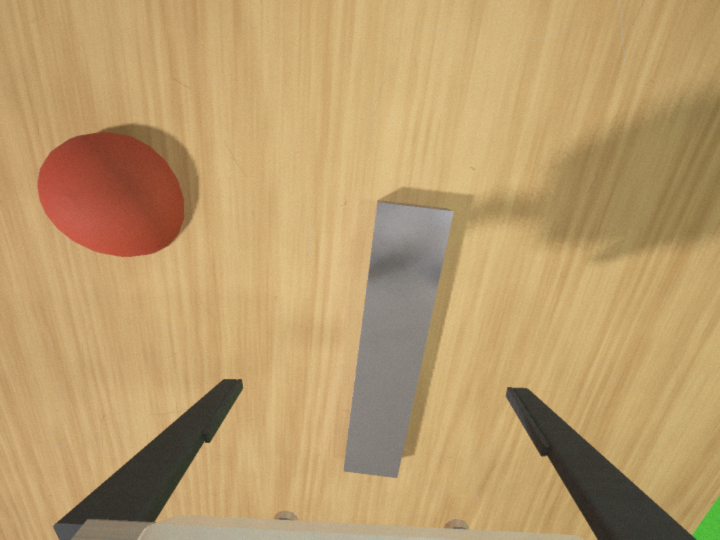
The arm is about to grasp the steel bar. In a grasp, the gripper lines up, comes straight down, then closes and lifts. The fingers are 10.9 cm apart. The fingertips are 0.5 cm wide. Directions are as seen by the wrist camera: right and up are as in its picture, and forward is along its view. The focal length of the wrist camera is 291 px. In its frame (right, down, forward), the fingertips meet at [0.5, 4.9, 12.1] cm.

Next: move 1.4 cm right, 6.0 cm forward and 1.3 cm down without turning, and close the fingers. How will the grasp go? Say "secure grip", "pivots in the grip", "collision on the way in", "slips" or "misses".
misses

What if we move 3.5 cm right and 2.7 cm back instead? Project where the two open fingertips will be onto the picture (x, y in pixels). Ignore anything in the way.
[315, 414] and [659, 426]

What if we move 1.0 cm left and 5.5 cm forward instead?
[263, 348] and [443, 352]

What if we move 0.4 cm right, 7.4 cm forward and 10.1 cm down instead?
[292, 489] and [455, 497]
